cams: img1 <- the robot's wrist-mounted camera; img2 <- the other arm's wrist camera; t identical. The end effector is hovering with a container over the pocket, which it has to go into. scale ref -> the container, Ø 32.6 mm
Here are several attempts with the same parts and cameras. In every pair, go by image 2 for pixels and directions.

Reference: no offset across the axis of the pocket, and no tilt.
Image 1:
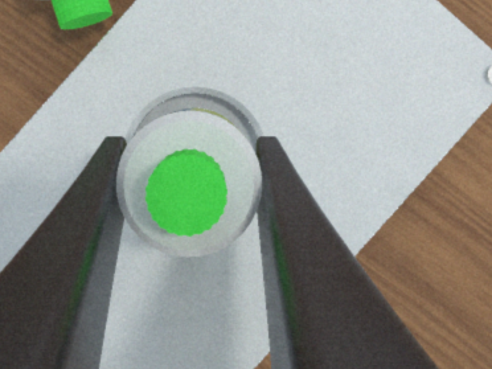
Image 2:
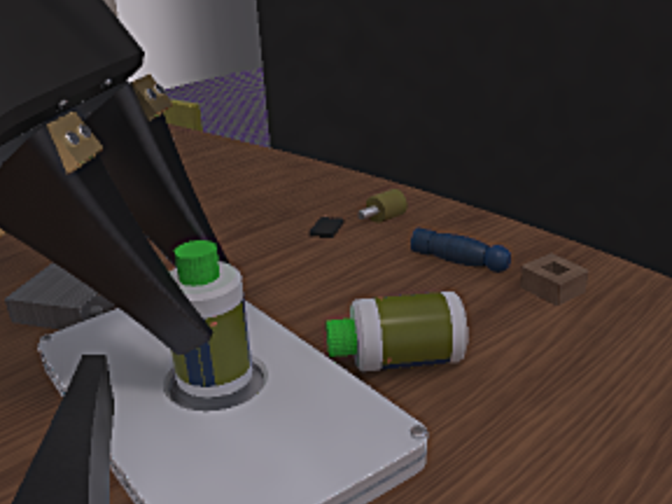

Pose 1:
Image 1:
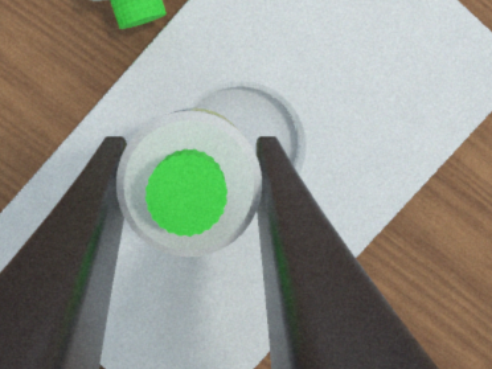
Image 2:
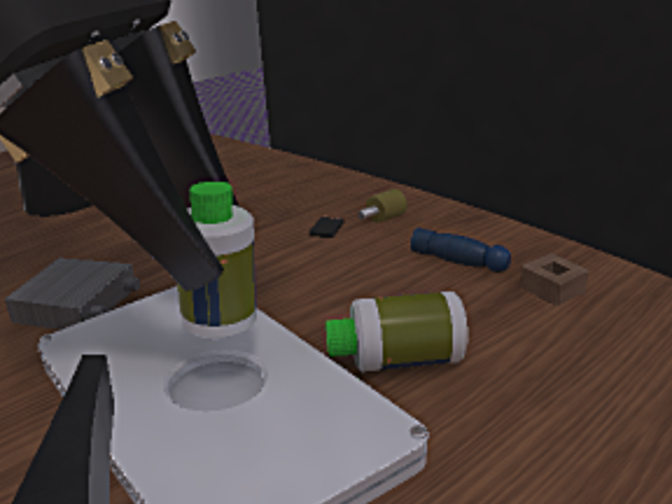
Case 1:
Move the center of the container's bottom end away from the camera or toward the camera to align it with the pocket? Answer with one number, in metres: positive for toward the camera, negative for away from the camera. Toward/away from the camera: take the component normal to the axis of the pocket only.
0.0147
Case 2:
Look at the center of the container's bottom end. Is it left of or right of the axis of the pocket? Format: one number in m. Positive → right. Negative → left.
0.0052
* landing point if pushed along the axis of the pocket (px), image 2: (224, 358)

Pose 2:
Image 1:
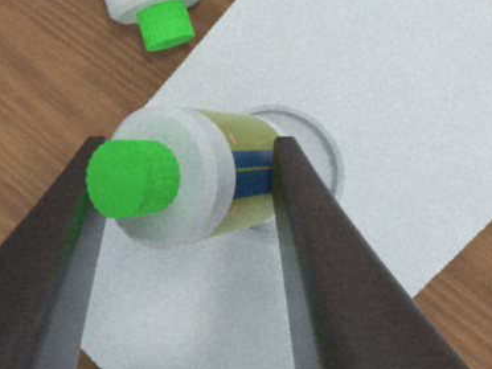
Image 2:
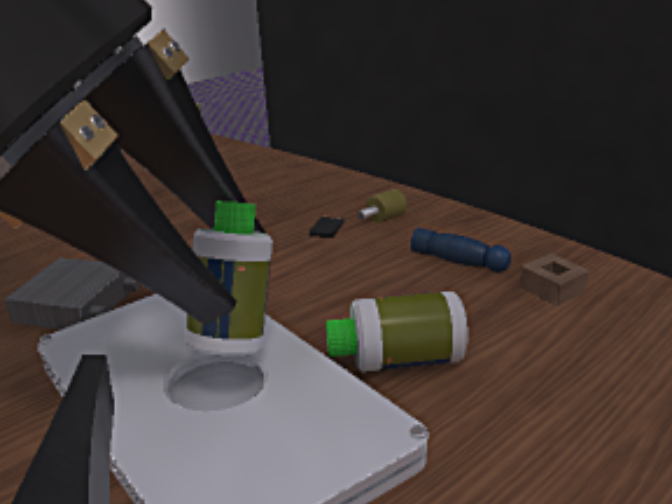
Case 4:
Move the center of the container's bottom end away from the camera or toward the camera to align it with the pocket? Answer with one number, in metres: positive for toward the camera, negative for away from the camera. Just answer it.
0.0039
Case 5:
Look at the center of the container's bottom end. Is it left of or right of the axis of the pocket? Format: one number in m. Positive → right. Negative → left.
0.0055
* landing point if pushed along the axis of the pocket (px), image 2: (227, 371)

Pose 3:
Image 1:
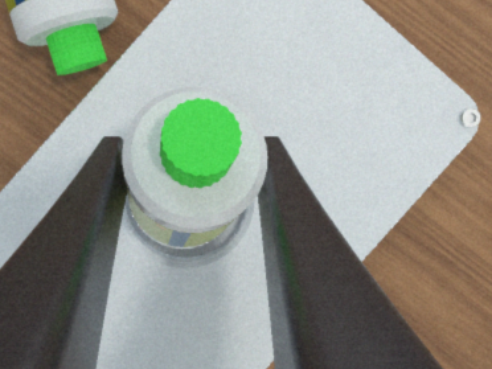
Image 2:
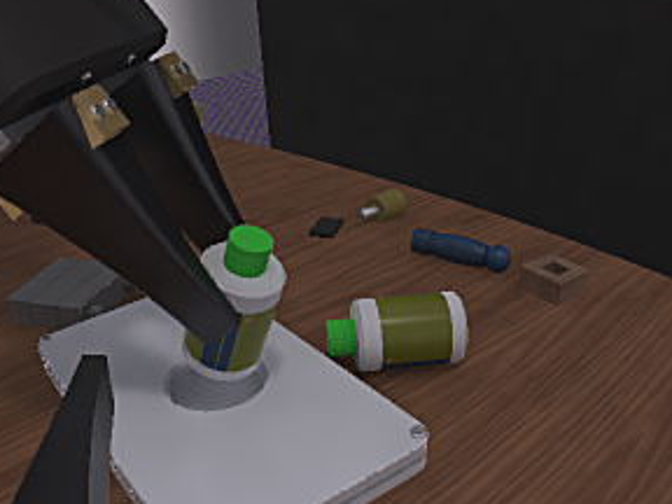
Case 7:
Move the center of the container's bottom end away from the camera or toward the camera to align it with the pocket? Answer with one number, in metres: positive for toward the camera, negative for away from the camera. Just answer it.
-0.0013
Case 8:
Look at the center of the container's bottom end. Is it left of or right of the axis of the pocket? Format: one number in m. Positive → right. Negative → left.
0.0034
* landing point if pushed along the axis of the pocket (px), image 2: (223, 378)
